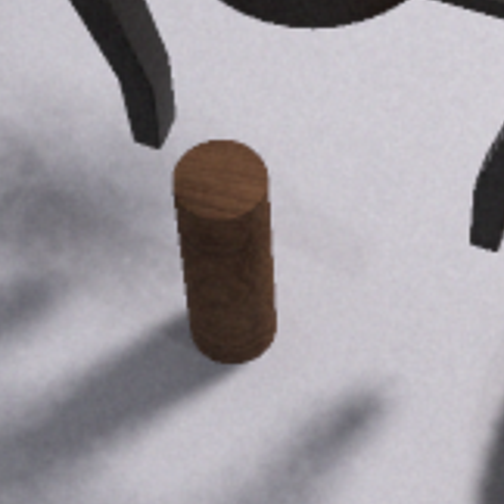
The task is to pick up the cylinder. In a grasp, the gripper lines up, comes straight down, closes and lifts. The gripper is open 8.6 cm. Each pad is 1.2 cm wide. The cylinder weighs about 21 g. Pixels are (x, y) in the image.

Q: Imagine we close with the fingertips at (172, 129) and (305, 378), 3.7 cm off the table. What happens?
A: It's held firmly, and lifts cleanly.
